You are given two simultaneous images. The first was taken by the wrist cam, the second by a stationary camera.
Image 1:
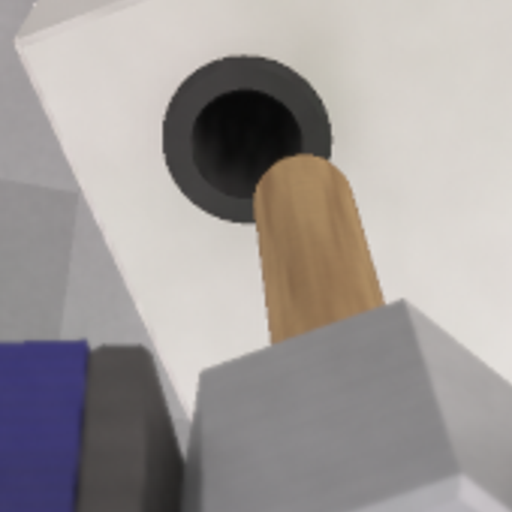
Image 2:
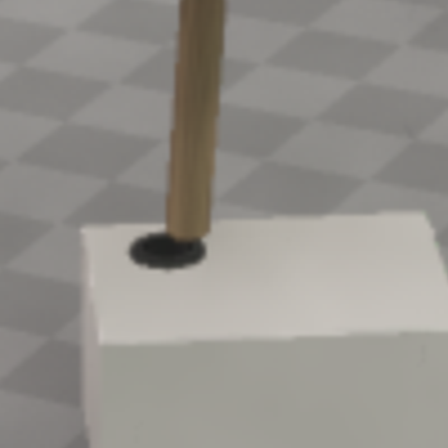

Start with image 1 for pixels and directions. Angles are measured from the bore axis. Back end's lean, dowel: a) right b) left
a

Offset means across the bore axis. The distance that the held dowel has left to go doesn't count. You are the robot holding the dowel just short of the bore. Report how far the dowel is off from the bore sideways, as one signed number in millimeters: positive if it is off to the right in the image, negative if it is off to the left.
+3.6 mm

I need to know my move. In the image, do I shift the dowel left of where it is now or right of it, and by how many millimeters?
Left of it, 3.6 mm

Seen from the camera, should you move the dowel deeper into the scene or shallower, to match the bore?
Shallower

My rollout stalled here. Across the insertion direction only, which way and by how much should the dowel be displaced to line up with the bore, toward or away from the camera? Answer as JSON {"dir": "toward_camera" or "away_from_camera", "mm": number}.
{"dir": "toward_camera", "mm": 2.2}

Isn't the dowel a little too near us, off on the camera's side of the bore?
No
